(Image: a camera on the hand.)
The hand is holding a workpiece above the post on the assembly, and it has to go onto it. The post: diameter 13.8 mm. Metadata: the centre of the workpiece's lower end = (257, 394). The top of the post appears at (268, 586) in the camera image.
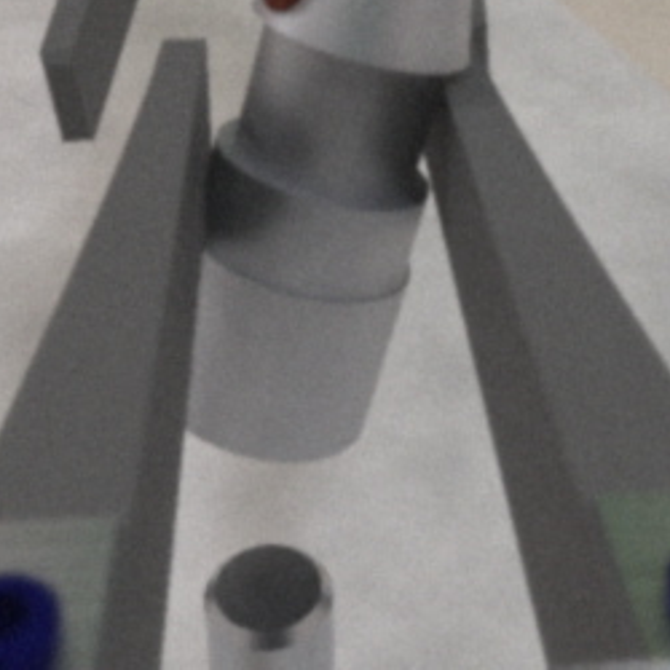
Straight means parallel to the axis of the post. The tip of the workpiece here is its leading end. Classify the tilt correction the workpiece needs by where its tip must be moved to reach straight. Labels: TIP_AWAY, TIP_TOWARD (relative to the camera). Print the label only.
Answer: TIP_AWAY

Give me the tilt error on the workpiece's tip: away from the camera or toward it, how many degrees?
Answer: Toward the camera, 8°

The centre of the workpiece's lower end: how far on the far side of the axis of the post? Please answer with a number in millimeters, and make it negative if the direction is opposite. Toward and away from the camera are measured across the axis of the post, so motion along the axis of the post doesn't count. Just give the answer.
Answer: 12.1

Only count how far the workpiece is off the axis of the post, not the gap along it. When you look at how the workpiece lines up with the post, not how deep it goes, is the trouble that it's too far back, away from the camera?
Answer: Yes

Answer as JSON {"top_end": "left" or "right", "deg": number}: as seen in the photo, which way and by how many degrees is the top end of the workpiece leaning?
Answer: {"top_end": "right", "deg": 17}

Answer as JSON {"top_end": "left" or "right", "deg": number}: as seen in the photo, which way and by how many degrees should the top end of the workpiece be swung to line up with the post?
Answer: {"top_end": "left", "deg": 17}

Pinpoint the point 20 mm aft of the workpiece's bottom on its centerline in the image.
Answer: (303, 231)

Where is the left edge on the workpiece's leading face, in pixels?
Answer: (148, 374)

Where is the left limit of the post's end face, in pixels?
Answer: (214, 591)

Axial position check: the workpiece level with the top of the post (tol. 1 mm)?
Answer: No

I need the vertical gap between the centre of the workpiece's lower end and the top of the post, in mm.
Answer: 15.4

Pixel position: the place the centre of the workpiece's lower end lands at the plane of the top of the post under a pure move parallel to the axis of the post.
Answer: (263, 501)
